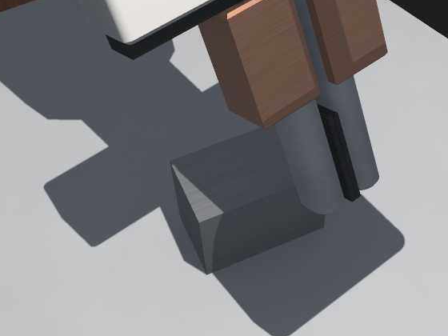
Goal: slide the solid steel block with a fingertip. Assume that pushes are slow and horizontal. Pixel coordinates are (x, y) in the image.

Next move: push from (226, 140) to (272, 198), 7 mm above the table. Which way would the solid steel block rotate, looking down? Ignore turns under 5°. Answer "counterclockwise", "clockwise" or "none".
clockwise
